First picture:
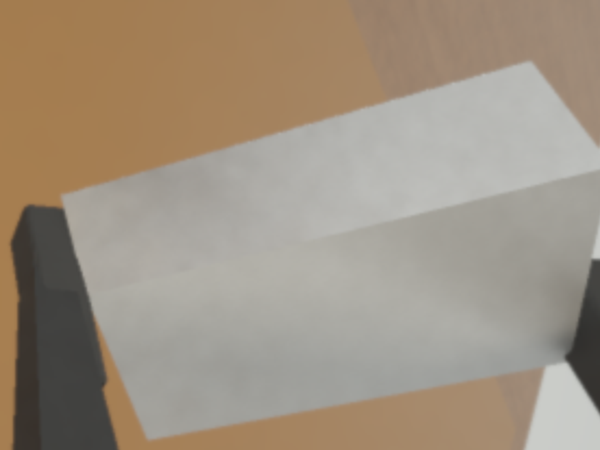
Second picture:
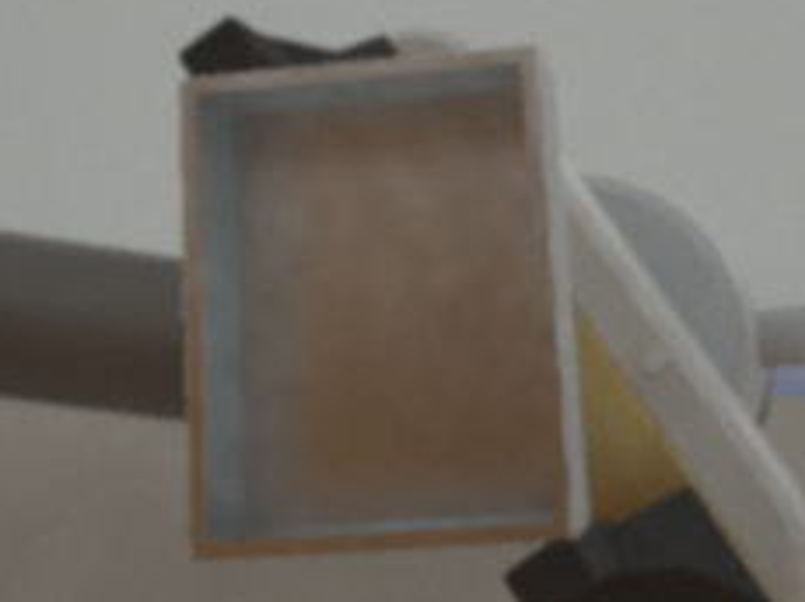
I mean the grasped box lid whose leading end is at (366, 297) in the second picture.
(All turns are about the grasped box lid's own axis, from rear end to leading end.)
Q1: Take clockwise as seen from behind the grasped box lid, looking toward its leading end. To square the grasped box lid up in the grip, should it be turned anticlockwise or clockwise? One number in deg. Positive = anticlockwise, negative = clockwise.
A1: -30
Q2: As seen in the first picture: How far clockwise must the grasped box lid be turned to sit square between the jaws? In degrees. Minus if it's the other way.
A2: 30
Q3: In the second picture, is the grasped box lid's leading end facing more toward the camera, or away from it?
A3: toward
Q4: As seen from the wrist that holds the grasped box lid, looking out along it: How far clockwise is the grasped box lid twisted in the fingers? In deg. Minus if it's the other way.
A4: -30
